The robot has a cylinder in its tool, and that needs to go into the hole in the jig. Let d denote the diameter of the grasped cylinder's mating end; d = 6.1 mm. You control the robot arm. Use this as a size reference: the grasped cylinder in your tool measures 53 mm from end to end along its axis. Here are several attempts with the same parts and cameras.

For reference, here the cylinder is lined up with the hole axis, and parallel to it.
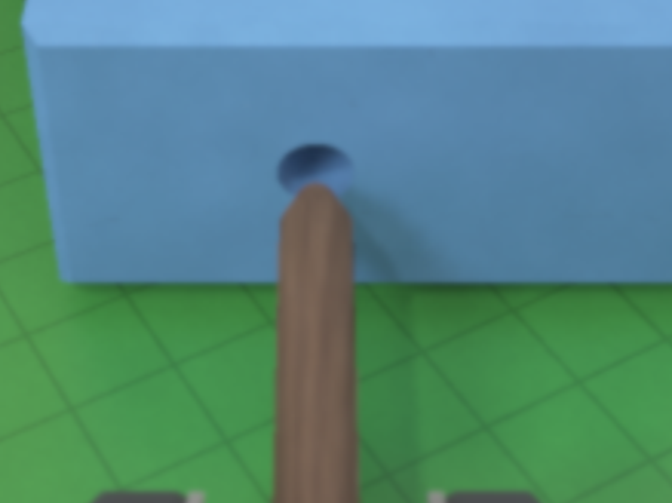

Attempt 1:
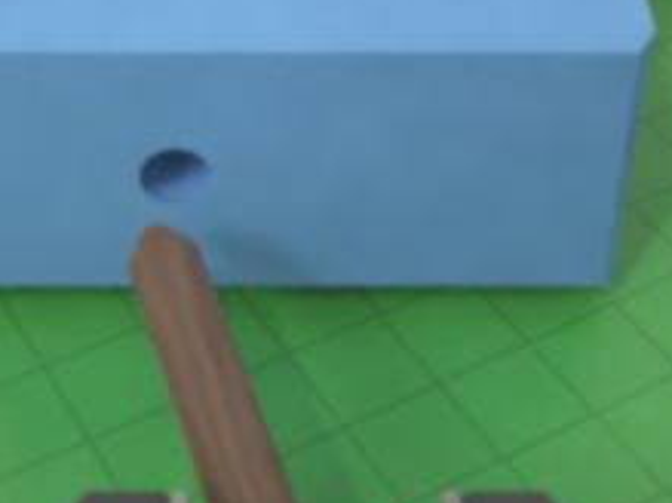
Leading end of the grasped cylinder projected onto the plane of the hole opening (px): [161, 184]

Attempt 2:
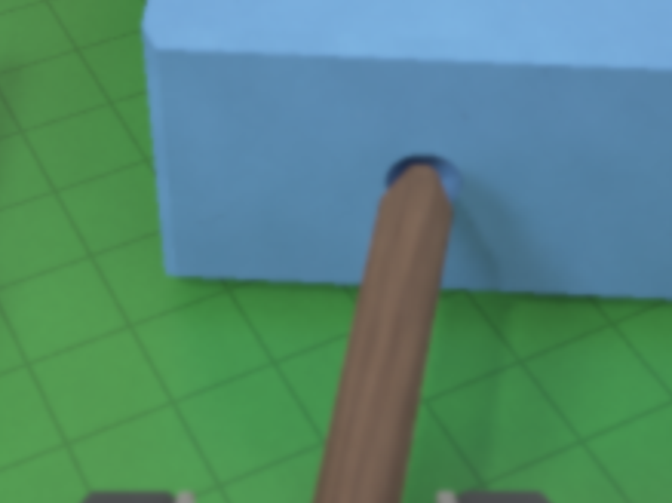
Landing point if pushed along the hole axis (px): [423, 145]

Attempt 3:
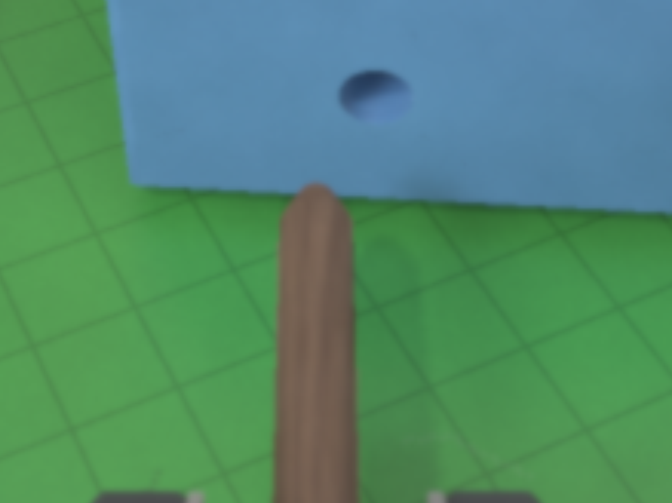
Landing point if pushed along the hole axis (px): [325, 95]

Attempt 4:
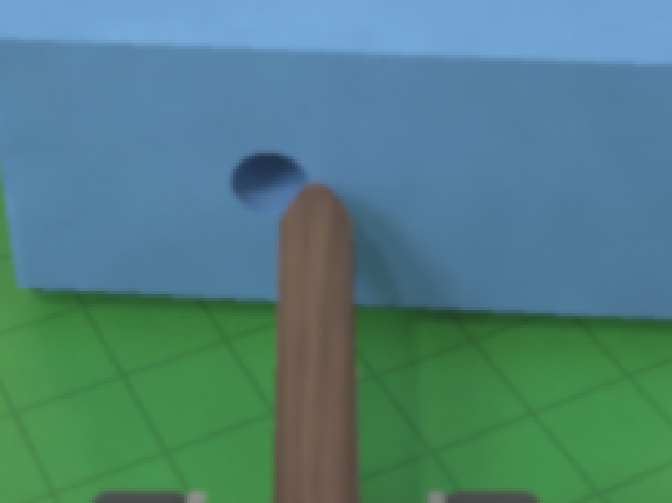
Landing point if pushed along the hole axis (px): [316, 187]

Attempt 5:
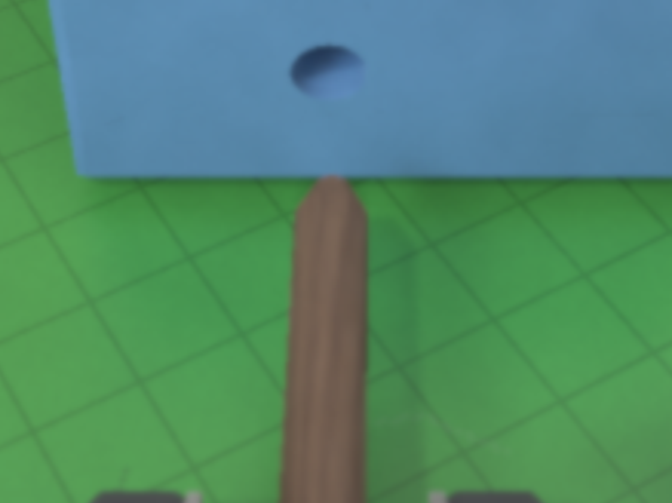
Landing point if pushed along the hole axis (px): [331, 98]

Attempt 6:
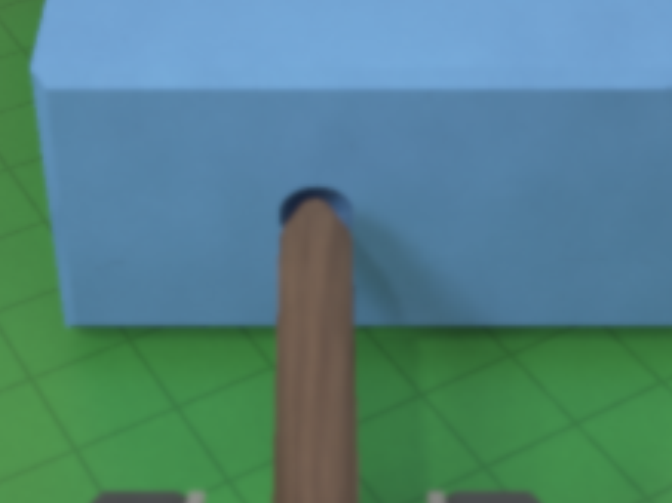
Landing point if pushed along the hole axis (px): [315, 193]

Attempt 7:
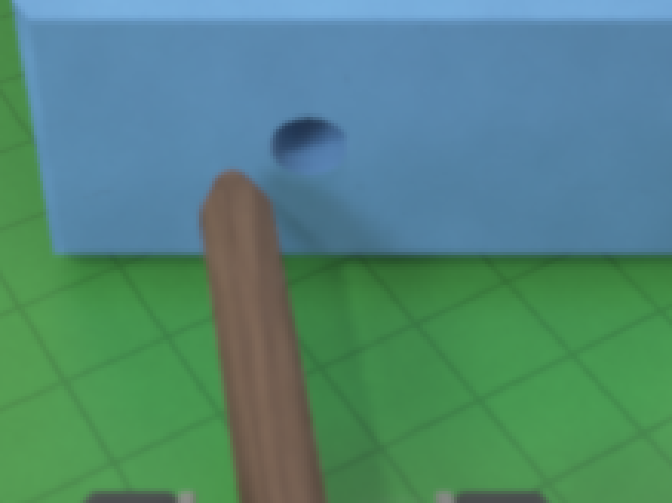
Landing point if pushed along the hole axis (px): [233, 144]
